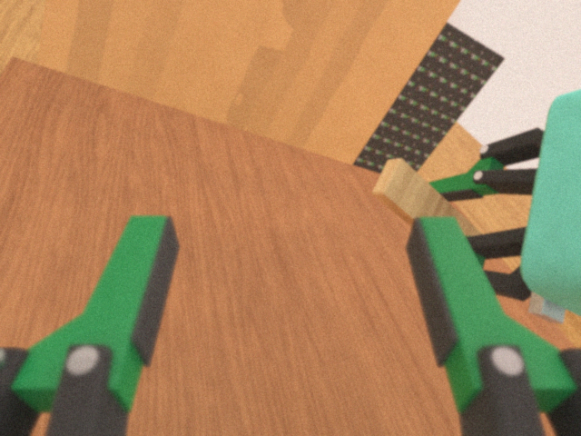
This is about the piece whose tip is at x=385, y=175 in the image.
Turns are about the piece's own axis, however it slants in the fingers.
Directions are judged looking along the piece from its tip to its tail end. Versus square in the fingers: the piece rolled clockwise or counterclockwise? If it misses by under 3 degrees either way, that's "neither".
Clockwise

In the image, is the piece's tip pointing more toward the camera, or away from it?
Toward
